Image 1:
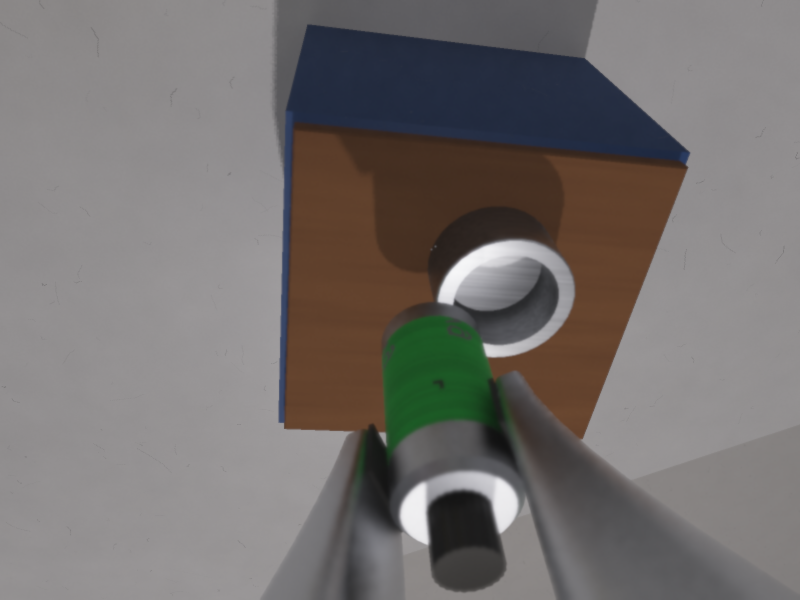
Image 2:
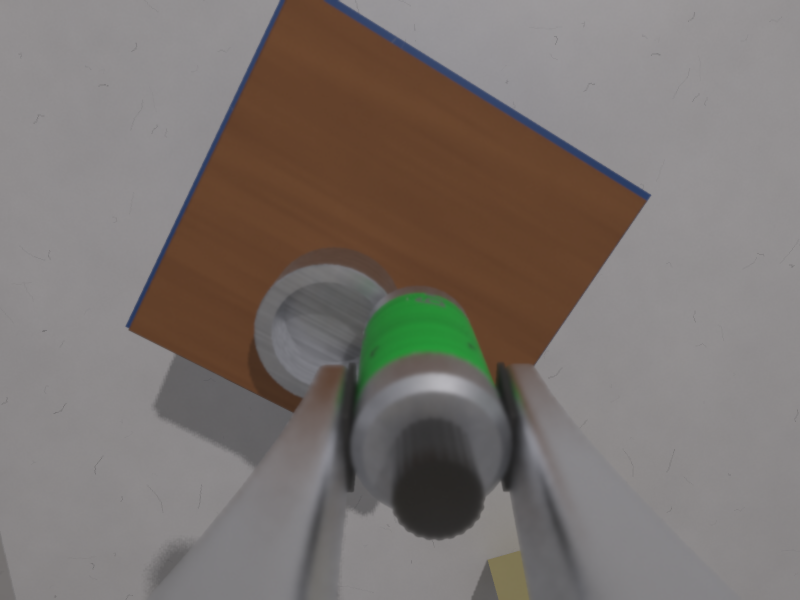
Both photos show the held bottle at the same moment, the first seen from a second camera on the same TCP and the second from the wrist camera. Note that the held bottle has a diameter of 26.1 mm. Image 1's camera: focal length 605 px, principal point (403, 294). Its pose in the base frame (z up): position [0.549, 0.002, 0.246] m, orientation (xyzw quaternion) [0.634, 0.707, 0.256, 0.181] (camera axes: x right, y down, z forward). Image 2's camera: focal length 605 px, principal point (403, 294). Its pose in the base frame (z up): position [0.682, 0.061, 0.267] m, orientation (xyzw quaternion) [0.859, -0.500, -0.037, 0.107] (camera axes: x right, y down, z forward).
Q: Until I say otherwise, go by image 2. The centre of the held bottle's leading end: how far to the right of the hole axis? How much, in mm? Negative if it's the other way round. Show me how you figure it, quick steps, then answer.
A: Leading end at (417, 334), hole at (328, 336)
Gap along the axis ≈ 1.6 mm
Pushed straight in, it lands at (416, 332)
Its miss has a component of 87.7 px right
Scale that way ≈ 4.04 px/mm
Offset = 87.7 / 4.04 = 21.7 mm
So: 21.7
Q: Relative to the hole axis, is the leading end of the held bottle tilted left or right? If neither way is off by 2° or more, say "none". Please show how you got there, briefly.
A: Leading end at (417, 334)
50 mm back along its center line: (430, 439)
If it were straight, that would be at (425, 439)
The difference has a component of 4.5 px right
At about 6.02 px/mm, that's 4.5 / 6.02 = 0.7 mm
Its tail end leans asin(0.7 / 50) = 1° that way, so its leading end points left
So: none
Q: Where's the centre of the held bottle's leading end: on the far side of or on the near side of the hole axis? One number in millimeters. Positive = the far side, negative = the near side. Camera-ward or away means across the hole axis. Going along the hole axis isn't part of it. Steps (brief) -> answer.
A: Image 2: leading end at (417, 334), hole at (328, 336)
Image 1: leading end at (430, 338), hole at (506, 302)
Let g be the gap along the axis, d the offset away from image 2's camera, and s the offset to the right in image 2
s ≈ 21.7 mm
In image 2 it looks -6.8 mm out along the axis: 0.36 g + 0.91 d - 0.18 s = -6.8
In image 1 it looks 1.6 mm out along the axis: 0.58 g - 0.8 d - 0.11 s = 1.6
Solving: g = 1.6 mm, d = -3.8 mm
So: -3.8
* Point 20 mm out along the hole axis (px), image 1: (525, 349)
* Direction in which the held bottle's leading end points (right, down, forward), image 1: [-0.06, -0.54, 0.84]
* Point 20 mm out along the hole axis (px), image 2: (317, 368)
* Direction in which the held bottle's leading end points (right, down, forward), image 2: [-0.02, -0.28, 0.96]
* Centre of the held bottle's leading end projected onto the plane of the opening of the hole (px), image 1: (429, 335)
